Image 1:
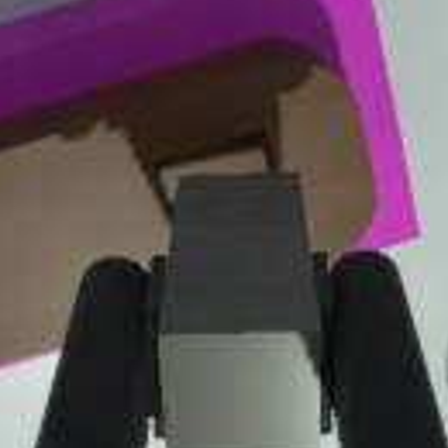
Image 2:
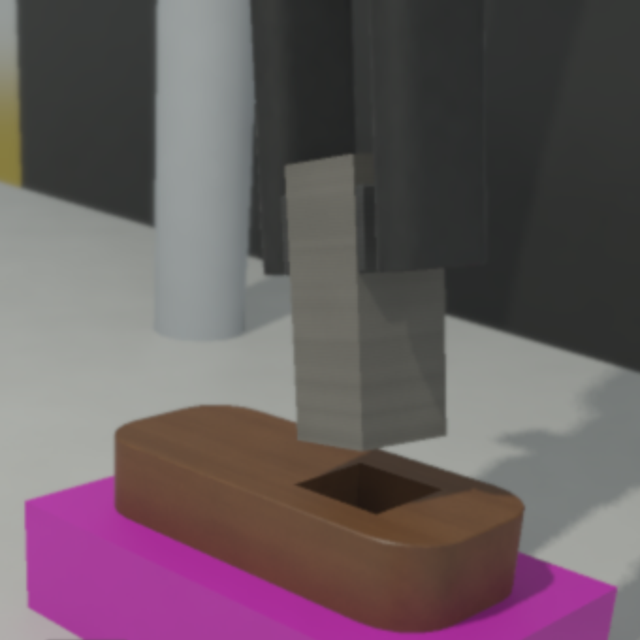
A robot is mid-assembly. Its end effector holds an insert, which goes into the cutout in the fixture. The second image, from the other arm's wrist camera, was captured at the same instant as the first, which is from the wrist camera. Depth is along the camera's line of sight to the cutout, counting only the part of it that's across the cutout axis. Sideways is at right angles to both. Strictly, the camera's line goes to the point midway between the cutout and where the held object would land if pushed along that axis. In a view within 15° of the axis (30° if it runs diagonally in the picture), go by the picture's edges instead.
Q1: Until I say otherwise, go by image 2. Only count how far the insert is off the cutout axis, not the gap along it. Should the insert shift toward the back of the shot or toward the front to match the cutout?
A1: Toward the back

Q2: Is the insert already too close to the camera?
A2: Yes

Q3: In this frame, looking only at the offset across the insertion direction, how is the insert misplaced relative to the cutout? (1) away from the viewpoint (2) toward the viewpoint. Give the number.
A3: 2

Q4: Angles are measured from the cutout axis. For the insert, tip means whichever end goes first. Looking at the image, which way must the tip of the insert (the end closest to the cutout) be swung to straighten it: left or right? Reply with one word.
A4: left

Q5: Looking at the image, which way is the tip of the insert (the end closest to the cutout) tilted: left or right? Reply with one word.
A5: right

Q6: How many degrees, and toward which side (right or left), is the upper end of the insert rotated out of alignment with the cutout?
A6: 7° to the left

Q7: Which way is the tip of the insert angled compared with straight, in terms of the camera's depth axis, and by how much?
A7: Toward the camera, 8°
